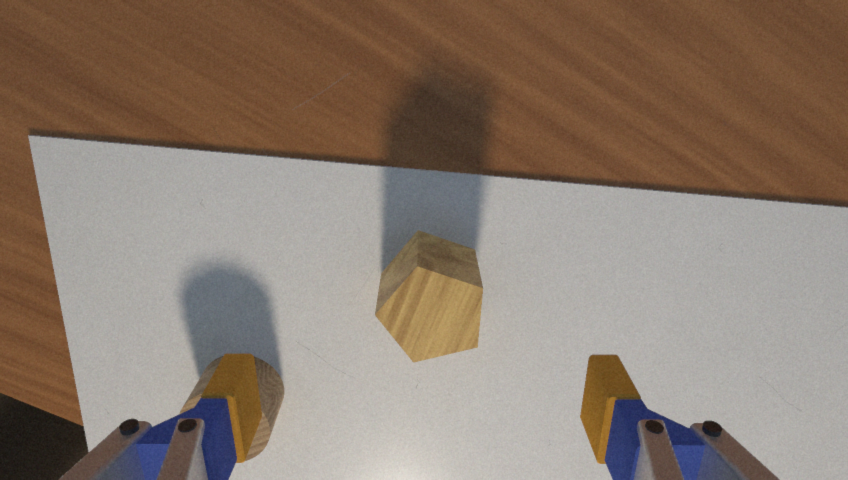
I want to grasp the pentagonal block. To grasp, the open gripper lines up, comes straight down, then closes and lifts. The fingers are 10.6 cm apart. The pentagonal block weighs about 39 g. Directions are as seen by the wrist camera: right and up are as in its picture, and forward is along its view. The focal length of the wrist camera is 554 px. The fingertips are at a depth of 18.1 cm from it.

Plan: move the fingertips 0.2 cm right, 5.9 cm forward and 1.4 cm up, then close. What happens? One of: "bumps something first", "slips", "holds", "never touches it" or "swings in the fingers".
never touches it

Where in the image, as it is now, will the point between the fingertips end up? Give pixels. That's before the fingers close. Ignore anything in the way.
(426, 318)

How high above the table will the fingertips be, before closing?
4.5 cm

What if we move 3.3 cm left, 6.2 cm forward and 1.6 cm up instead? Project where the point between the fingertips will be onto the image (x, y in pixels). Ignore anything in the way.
(347, 311)

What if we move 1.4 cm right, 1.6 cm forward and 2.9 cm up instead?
(461, 291)

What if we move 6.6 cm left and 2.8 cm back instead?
(182, 413)

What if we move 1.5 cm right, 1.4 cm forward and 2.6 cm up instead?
(463, 302)
